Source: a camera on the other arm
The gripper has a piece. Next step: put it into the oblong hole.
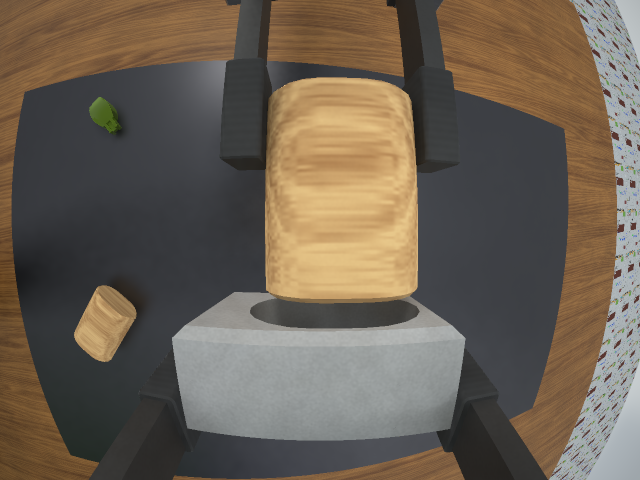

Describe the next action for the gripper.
It's lined up and straight, so guide it straight in.
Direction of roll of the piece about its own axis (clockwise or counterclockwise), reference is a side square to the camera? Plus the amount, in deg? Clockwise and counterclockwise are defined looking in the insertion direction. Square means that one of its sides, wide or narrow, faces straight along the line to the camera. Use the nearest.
counterclockwise, 4.2°
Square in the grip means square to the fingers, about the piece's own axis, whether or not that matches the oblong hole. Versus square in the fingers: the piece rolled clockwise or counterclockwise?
clockwise
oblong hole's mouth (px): (334, 308)
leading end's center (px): (341, 291)
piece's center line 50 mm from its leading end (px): (339, 104)
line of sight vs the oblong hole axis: 75.8°
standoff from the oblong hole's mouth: 4.4 mm
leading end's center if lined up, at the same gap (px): (334, 291)
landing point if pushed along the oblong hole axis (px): (341, 308)
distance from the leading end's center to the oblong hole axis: 1.8 mm
